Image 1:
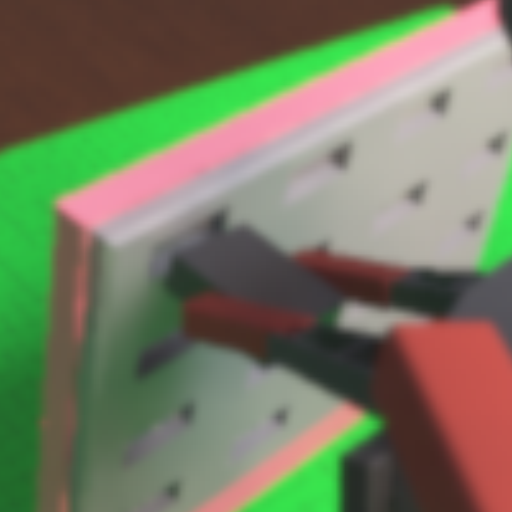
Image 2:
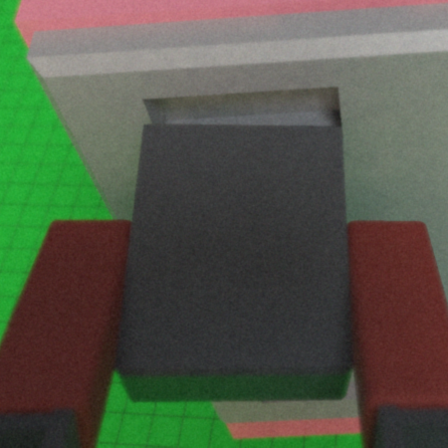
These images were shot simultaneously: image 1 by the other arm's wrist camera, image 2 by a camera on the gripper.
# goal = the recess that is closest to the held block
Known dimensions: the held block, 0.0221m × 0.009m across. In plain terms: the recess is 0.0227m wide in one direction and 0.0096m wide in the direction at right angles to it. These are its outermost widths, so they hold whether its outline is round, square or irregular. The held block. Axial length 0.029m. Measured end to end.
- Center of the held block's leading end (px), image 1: [202, 252]
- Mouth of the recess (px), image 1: [189, 243]
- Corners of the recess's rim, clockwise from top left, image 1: [151, 245], [230, 204], [224, 240], [147, 282]
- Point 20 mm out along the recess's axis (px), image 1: [261, 294]
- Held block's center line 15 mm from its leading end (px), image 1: [256, 294]
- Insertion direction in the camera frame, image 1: [-0.64, -0.51, 0.57]
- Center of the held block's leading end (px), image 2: [244, 144]
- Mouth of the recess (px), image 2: [246, 119]
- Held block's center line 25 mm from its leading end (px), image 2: [238, 350]
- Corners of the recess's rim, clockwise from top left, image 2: [142, 99], [338, 86], [343, 139], [162, 150]
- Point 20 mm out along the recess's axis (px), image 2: [237, 265]
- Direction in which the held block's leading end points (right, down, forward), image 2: [-0.03, -0.84, 0.54]
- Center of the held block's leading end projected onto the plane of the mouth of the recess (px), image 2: [246, 119]
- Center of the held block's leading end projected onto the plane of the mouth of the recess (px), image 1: [189, 242]
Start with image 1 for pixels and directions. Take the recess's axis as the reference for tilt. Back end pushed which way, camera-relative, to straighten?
Toward the camera.
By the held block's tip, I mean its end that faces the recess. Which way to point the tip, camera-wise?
Away from the camera.
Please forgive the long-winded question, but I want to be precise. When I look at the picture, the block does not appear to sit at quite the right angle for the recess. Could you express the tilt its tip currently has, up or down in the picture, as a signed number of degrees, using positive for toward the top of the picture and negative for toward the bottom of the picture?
+2°
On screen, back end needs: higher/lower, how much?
Higher, 2°
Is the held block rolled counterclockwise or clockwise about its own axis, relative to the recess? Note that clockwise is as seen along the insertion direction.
Clockwise
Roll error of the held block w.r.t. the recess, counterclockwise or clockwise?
Clockwise
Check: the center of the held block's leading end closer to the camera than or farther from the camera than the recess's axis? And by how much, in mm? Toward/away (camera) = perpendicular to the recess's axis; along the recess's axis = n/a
0 mm
